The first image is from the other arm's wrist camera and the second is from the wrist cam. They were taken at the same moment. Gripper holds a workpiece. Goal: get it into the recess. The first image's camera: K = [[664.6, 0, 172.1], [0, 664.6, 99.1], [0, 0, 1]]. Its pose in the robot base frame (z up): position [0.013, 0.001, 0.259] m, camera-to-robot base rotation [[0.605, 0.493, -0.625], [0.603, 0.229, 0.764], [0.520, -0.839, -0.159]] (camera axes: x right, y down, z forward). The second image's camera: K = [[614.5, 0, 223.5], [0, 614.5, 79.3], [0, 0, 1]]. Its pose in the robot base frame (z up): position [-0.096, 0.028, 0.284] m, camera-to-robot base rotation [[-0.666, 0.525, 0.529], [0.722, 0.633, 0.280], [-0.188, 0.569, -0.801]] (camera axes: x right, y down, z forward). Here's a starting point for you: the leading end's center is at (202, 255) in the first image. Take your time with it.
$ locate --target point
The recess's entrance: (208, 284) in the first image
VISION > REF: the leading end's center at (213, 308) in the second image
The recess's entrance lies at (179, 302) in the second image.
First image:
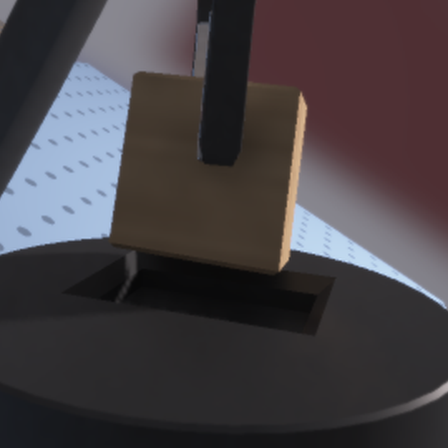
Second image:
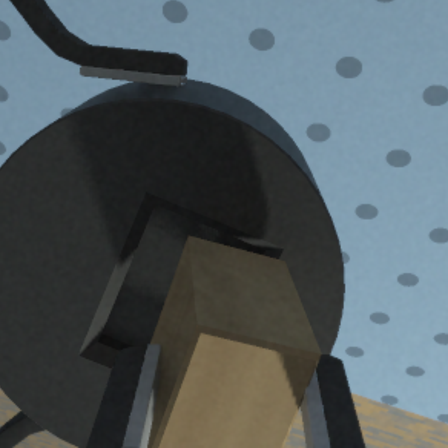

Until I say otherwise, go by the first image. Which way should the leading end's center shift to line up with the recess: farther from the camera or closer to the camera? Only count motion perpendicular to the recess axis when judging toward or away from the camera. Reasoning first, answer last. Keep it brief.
The first image: leading end at (202, 255), recess at (208, 284)
The second image: leading end at (213, 308), recess at (179, 302)
Let g be the gap along the axis, d the offset away from the first image's camera, and s the offset to the right in the first image
s ≈ -0.9 mm
In the first image it looks 3.6 mm out along the axis: 0.96 g + 0.29 d = 3.6
In the second image it looks 5.2 mm across the axis (right is positive): 1.0 d + 0.06 s = 5.2
Solving: g = 2.2 mm, d = 5.3 mm
Final answer: Closer

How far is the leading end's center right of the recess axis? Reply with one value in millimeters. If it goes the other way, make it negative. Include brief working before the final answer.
Leading end at (202, 255), recess at (208, 284)
Gap along the axis ≈ 2.1 mm
Pushed straight in, it lands at (201, 272)
Its miss has a component of 7.1 px left
Scale that way ≈ 7.98 px/mm
Offset = 7.1 / 7.98 = 0.9 mm
Final answer: -0.9

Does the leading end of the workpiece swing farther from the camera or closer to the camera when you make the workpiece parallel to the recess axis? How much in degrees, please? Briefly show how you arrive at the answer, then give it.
If it were straight, the workpiece would be seen about 76° from end-on
It's seen about 83° from end-on
Its tail end leans 83 - 76 = 7° farther from the camera, so its leading end points closer to the camera
Final answer: Farther, 7 deg

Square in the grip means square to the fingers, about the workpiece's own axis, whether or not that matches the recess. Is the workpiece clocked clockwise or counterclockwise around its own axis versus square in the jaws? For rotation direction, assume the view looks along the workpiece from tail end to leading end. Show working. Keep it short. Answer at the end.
Across its leading end, its midline runs from (130, 243) to (279, 268)
Square in the fingers, that would run from (127, 245) to (277, 265)
So it's rolled about 18° clockwise
Final answer: Clockwise

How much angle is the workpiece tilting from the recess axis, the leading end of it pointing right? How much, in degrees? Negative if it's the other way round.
-5

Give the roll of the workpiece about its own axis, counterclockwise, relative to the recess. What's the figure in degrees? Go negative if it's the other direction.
4
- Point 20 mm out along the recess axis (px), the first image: (217, 120)
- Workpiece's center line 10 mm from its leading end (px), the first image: (212, 178)
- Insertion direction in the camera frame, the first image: [-0.05, 1.00, 0.02]
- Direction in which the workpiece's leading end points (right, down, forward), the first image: [-0.14, 0.98, -0.11]
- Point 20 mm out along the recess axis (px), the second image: (163, 383)
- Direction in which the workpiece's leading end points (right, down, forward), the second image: [-0.10, -0.22, 0.97]
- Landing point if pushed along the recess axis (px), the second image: (214, 301)
